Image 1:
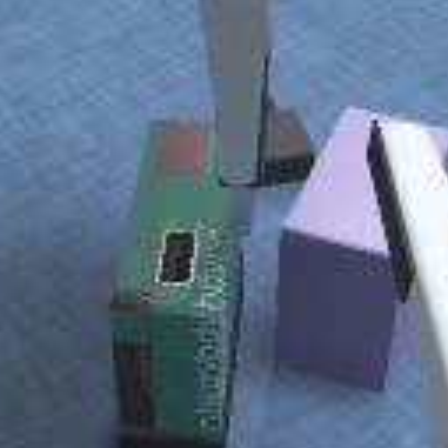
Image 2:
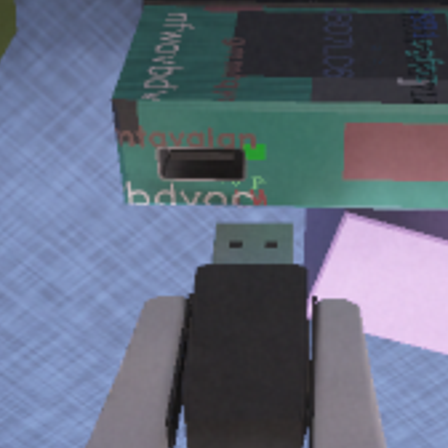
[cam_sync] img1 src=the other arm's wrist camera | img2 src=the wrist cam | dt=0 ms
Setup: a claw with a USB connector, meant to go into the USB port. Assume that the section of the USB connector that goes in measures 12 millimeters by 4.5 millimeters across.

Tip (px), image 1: (241, 214)
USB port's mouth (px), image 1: (177, 256)
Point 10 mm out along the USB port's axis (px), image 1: (176, 213)
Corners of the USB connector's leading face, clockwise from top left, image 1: (231, 192), (256, 193), (251, 237), (225, 235)
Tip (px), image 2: (255, 233)
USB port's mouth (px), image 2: (201, 164)
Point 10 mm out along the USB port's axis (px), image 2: (194, 201)
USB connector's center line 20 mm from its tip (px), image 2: (250, 319)
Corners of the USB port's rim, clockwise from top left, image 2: (157, 148), (243, 149), (244, 179), (160, 178)
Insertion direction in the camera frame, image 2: [0.02, -0.63, 0.78]
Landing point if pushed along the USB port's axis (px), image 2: (256, 221)
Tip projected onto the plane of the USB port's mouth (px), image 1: (241, 228)
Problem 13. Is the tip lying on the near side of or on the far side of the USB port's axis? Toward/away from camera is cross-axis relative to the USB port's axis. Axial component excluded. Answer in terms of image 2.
Far side
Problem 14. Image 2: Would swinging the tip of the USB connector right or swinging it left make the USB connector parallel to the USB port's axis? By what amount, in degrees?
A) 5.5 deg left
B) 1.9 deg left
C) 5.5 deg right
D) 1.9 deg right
D
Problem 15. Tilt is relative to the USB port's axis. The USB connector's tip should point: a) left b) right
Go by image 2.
b
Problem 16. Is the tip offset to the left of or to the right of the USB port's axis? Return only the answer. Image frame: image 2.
Right
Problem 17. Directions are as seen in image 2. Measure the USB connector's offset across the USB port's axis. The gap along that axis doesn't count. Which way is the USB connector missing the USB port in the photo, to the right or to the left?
It's missing it to the right.
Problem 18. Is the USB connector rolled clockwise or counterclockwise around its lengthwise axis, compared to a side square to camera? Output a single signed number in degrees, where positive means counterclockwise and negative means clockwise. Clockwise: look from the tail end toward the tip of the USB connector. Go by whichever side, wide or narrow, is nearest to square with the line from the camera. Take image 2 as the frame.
4.0
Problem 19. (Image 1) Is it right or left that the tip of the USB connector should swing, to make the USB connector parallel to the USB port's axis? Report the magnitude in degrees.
1.0 deg right
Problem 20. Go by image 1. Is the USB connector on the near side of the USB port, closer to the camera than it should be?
No
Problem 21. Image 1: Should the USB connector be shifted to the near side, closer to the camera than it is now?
Yes
